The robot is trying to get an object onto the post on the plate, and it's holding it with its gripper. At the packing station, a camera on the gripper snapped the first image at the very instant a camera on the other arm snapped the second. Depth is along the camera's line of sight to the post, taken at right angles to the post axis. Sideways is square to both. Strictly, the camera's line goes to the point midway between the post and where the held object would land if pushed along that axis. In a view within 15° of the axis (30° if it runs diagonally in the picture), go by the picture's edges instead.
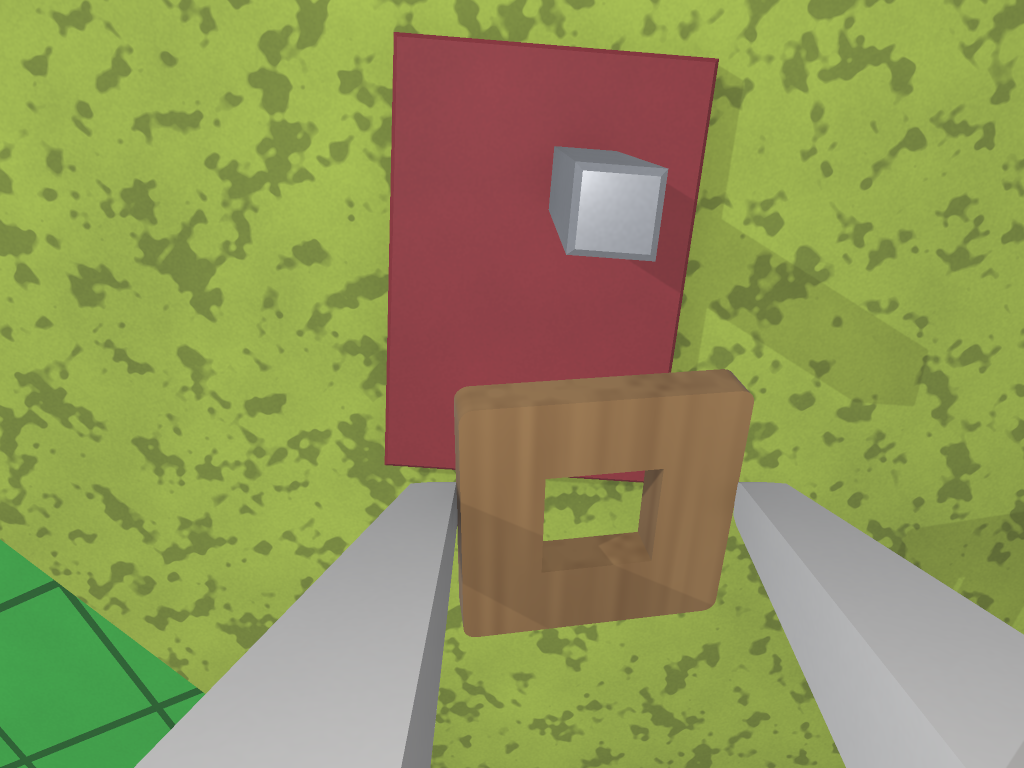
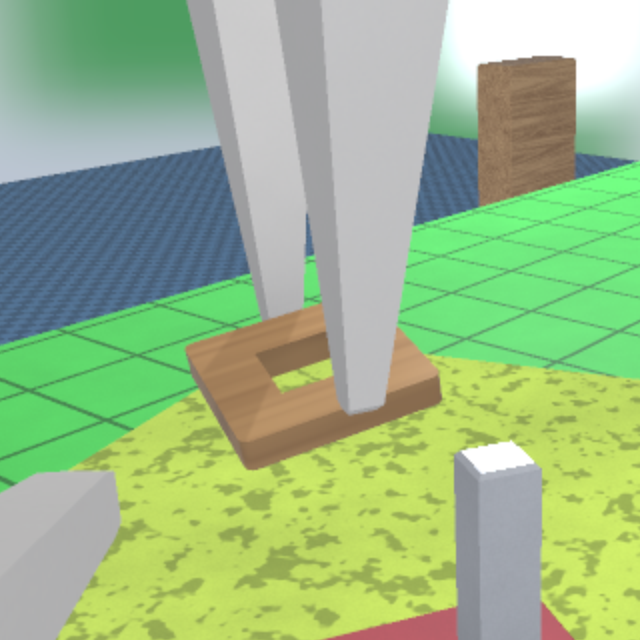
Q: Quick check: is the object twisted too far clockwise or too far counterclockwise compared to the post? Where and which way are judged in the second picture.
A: counterclockwise

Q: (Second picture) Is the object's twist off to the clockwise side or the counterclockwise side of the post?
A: counterclockwise

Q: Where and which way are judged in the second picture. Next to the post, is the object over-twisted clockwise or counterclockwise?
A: counterclockwise

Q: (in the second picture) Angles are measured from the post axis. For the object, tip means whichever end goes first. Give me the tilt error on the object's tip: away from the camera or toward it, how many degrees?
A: Away from the camera, 12°

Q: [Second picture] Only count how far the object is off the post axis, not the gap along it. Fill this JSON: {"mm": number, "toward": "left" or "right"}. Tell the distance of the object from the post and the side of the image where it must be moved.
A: {"mm": 31.5, "toward": "right"}

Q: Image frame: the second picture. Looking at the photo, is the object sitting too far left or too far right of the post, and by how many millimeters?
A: Too far left, 31.5 mm

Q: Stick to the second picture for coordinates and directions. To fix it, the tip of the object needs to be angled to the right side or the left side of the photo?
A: It needs to be angled to the left side.

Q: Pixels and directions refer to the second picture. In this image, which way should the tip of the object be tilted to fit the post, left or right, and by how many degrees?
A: Left, 5 degrees

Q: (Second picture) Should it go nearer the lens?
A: No

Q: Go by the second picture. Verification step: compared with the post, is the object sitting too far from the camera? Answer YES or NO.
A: NO

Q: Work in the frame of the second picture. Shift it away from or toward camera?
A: Away
